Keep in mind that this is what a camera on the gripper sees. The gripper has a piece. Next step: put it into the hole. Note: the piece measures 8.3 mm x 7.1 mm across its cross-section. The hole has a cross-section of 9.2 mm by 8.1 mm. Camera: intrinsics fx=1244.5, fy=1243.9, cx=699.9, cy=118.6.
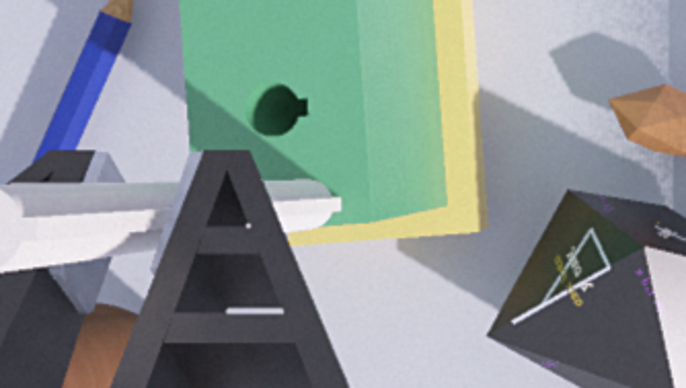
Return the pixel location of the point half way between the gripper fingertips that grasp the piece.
[162, 173]
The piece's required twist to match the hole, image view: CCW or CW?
CCW
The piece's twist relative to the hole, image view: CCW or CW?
CW
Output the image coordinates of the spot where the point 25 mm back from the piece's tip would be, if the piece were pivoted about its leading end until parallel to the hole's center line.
[249, 212]
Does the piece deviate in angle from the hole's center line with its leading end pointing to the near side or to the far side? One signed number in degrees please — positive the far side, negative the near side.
-1
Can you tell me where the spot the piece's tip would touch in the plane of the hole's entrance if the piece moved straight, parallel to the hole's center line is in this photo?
[309, 204]
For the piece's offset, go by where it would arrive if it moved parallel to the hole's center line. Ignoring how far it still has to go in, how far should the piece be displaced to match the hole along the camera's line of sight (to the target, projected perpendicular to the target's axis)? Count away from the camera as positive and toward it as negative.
+5.4 mm
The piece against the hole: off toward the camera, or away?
toward the camera
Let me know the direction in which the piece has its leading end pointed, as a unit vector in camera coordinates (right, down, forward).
[0.00, 0.04, 1.00]
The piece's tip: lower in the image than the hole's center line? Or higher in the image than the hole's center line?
Lower
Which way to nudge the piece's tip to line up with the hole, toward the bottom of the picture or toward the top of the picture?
Up
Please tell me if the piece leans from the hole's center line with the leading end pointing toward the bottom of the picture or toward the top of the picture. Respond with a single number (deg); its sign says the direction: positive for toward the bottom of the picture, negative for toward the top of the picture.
1
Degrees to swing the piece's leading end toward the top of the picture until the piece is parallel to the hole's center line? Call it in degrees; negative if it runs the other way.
1
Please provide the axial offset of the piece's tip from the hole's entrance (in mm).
0.2
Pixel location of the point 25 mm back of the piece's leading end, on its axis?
[246, 209]
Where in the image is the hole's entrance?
[272, 109]
